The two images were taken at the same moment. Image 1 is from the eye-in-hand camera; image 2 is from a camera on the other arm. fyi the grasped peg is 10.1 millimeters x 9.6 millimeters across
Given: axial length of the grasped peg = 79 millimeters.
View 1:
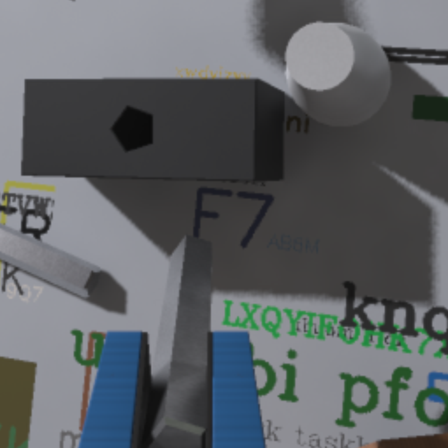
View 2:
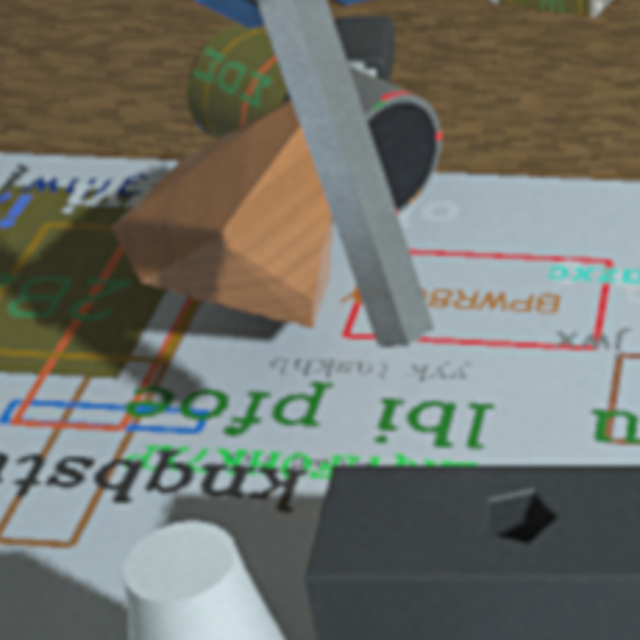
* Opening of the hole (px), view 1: [133, 129]
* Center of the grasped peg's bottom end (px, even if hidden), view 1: [193, 254]
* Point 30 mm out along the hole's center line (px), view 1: [87, 123]
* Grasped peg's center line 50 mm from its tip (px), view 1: [184, 354]
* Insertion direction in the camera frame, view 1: [0.25, 0.08, 0.96]
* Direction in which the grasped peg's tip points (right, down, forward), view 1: [0.01, -0.17, 0.98]
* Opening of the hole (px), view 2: [518, 516]
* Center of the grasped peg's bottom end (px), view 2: [406, 337]
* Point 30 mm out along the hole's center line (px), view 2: [508, 373]
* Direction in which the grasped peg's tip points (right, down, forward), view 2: [0.23, 0.89, 0.39]
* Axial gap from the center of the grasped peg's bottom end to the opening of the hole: 13.4 mm
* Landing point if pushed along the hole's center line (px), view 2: [413, 396]
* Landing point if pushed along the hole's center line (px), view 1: [208, 248]

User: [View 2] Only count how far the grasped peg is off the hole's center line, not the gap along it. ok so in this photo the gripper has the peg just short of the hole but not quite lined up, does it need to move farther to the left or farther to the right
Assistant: farther to the right

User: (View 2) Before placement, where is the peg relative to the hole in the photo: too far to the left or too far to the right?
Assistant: It's too far to the left.

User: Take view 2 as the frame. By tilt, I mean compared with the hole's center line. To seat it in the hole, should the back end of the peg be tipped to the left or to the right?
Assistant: right

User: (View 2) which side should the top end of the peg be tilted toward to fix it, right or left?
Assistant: right

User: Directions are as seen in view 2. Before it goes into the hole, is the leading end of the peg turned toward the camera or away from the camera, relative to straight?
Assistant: toward

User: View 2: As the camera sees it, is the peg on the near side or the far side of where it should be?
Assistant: the far side
